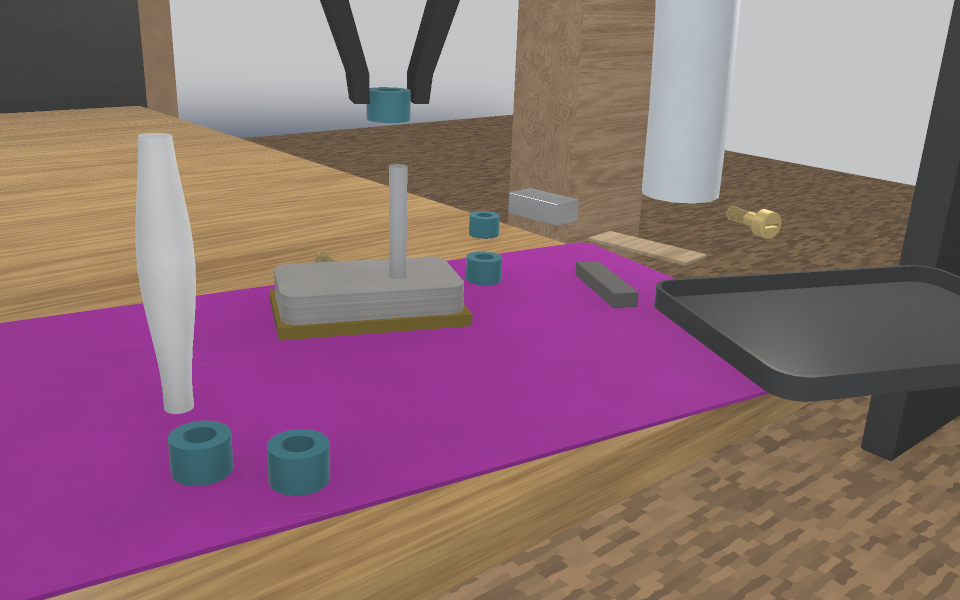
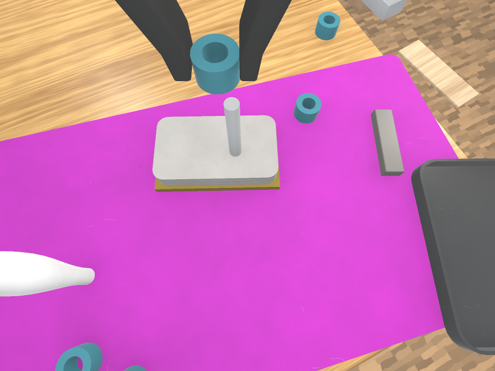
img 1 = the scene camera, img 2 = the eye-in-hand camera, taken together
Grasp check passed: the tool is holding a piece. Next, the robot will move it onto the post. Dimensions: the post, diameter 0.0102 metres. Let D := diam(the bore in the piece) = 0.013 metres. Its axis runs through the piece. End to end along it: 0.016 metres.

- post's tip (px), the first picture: (398, 165)
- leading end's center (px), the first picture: (388, 119)
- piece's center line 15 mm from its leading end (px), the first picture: (388, 92)
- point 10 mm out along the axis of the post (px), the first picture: (398, 148)
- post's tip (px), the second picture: (231, 103)
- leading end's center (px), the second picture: (218, 76)
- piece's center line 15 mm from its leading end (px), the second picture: (215, 54)
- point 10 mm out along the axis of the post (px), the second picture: (230, 93)
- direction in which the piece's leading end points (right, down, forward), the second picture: [-0.01, 0.34, 0.94]
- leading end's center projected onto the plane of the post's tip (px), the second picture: (222, 106)
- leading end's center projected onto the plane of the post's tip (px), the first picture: (388, 166)
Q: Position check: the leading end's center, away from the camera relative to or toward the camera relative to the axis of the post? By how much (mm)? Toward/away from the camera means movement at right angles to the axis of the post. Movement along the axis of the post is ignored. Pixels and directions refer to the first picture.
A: toward, 3 mm
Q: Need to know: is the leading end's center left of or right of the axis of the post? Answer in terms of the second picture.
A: left
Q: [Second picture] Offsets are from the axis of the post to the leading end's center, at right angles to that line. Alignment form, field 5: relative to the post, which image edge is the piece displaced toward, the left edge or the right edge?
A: Left edge
